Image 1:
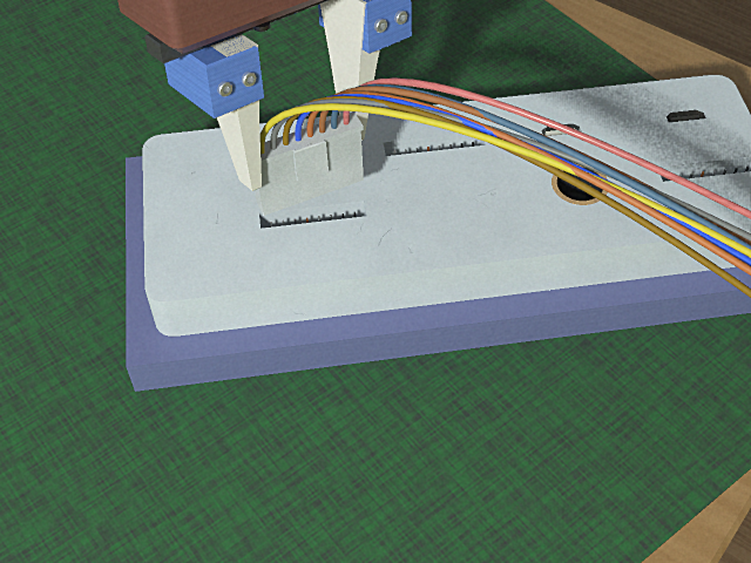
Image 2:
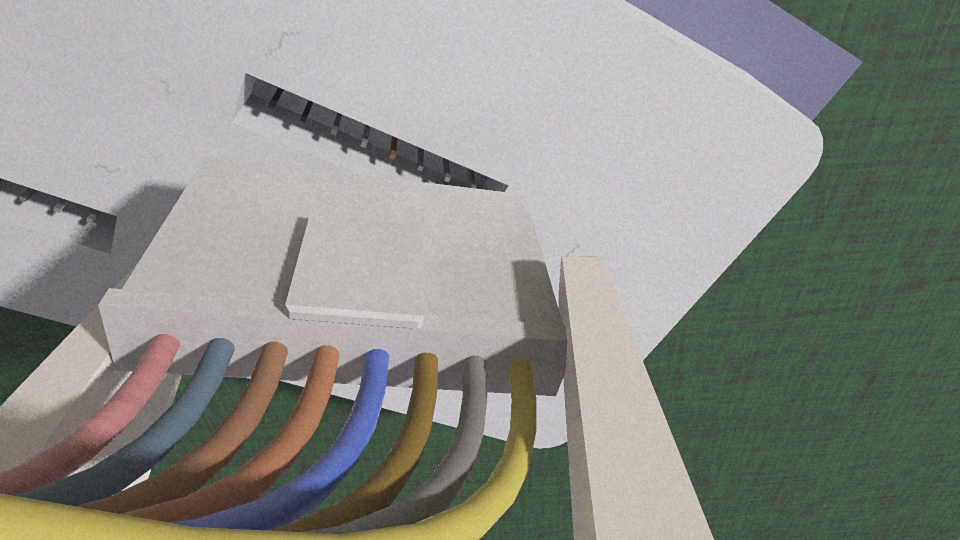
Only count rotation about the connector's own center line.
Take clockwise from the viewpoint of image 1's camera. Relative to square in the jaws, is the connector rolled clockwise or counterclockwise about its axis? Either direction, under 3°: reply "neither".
clockwise

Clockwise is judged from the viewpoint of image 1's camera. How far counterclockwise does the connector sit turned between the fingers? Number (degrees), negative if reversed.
-13

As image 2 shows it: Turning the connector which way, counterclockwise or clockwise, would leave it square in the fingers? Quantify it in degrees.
counterclockwise, 13°
